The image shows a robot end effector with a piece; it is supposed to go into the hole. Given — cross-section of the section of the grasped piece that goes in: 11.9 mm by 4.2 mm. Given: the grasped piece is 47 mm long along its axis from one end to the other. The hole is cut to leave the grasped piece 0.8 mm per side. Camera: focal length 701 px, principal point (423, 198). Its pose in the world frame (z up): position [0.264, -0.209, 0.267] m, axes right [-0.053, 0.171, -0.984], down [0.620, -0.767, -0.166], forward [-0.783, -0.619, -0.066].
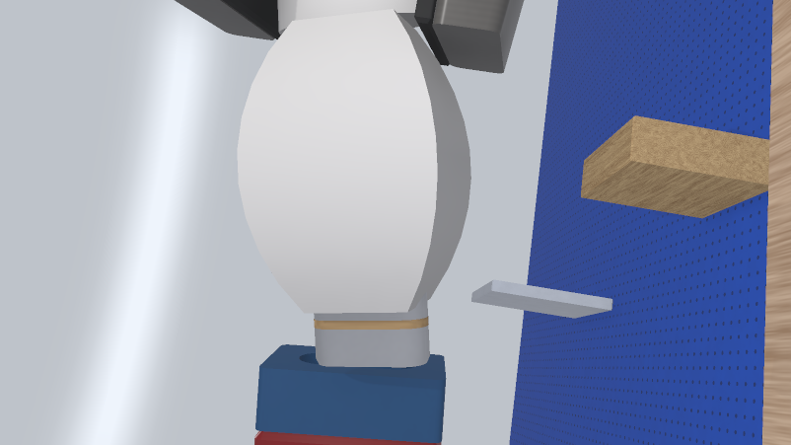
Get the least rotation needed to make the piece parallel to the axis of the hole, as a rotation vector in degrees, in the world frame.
[-5, -4, -1]
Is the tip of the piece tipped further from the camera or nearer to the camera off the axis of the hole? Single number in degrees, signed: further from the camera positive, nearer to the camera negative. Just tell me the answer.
-1
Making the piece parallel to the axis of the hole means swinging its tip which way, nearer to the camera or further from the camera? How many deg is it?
1° further
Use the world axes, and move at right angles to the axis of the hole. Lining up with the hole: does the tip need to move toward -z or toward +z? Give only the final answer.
+z
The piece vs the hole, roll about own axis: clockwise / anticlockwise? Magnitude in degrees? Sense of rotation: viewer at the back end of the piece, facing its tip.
13° clockwise
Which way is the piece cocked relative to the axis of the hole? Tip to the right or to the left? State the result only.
right
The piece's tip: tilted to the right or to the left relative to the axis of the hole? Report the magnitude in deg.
6° right
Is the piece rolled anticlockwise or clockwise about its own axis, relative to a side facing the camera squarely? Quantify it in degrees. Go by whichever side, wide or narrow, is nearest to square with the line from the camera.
19° clockwise
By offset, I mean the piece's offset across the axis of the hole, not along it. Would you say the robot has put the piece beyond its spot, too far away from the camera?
No
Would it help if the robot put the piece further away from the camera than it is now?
Yes
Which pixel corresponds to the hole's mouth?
(357, 360)
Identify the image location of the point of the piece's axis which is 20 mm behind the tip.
(363, 164)
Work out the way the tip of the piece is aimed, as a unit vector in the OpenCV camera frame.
[0.05, 1.00, -0.01]
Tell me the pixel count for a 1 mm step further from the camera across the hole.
2.0
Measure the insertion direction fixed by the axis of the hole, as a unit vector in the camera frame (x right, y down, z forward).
[-0.07, 1.00, -0.01]
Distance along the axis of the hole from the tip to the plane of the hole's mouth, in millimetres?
2.2 mm
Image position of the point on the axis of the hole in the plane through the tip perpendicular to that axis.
(359, 341)
